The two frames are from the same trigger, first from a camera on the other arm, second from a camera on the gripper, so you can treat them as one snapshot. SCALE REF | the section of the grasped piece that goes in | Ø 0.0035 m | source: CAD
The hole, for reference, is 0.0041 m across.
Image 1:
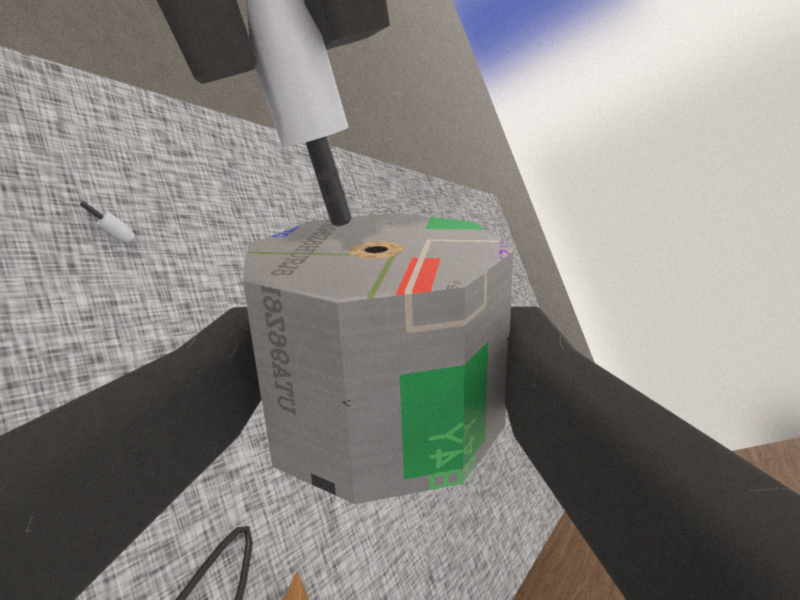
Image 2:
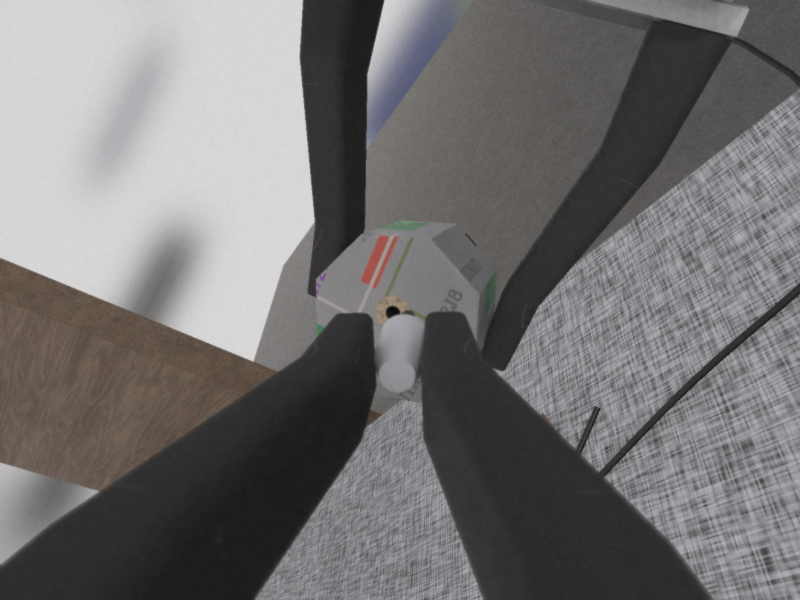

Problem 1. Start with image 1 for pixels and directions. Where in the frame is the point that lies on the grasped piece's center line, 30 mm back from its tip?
(279, 22)
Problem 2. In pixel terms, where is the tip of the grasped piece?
(342, 223)
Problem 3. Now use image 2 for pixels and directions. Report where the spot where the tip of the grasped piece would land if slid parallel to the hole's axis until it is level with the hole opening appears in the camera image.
(413, 310)
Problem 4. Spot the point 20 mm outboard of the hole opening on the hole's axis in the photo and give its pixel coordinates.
(366, 336)
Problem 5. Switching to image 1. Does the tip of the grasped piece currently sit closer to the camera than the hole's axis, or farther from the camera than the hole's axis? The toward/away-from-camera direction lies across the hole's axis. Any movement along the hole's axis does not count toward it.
closer
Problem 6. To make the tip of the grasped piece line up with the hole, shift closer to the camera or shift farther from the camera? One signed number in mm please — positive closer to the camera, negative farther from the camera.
-2
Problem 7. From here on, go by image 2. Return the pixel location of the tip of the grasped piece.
(408, 316)
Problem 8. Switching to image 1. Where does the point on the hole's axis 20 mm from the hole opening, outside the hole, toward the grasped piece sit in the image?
(369, 125)
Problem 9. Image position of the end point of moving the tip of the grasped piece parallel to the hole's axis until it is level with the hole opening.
(345, 255)
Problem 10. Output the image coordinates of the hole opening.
(376, 249)
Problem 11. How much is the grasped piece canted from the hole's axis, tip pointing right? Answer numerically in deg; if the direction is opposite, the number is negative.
13
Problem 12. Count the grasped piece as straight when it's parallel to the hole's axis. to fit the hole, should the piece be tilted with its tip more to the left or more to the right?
left
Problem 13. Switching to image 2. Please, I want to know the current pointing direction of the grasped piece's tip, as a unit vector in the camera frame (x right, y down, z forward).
[0.07, -0.30, 0.95]
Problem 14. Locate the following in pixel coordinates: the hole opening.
(393, 313)
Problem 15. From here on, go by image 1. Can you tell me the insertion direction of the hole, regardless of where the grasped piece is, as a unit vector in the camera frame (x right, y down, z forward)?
[0.04, 0.92, 0.39]
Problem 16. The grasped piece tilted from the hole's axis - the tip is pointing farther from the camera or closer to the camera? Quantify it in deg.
closer, 1 degree
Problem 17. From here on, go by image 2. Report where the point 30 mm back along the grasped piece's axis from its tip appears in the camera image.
(398, 366)
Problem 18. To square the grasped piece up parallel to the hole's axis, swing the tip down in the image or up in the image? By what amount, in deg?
down, 3 degrees
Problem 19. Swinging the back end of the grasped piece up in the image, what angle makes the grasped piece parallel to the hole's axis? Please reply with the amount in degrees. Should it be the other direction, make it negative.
3
